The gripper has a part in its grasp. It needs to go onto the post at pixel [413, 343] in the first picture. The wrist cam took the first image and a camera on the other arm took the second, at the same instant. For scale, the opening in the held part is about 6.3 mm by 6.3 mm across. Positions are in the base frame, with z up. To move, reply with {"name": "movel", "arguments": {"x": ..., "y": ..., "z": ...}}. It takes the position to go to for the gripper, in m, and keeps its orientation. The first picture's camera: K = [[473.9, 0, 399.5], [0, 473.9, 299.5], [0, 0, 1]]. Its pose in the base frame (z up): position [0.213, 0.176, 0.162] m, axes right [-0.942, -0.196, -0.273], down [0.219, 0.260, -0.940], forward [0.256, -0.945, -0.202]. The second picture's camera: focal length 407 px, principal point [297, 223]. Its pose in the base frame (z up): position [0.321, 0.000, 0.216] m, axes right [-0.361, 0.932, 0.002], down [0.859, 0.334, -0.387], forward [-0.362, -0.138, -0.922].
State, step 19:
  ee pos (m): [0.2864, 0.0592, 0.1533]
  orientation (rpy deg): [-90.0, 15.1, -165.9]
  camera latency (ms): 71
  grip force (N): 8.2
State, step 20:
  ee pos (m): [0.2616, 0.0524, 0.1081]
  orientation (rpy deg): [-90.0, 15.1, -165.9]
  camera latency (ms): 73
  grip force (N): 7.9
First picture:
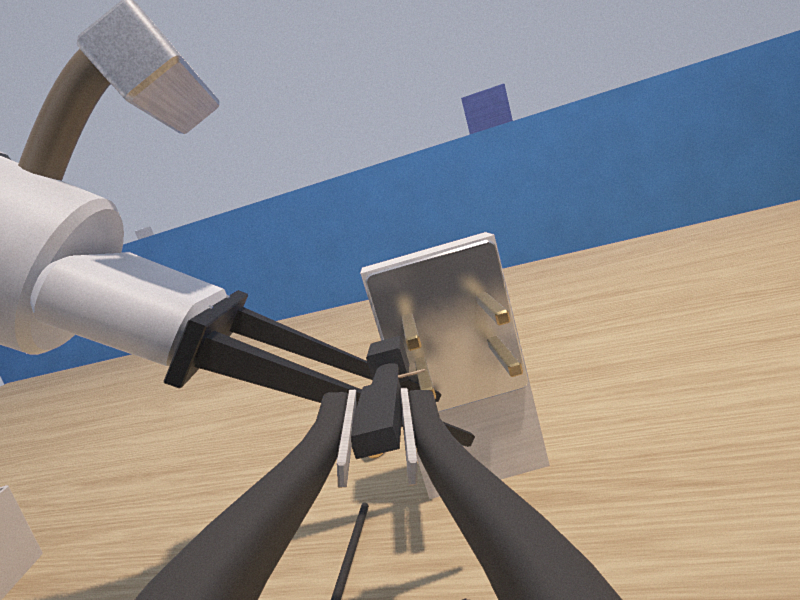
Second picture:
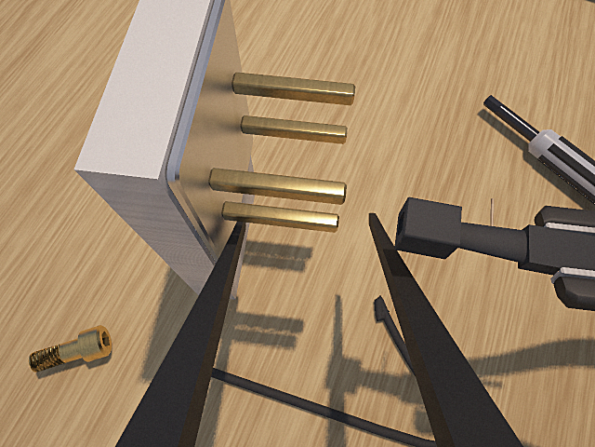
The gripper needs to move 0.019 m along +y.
{"name": "movel", "arguments": {"x": 0.2616, "y": 0.0714, "z": 0.1081}}
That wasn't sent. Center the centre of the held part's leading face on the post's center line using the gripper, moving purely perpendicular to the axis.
{"name": "movel", "arguments": {"x": 0.2523, "y": 0.0501, "z": 0.1045}}
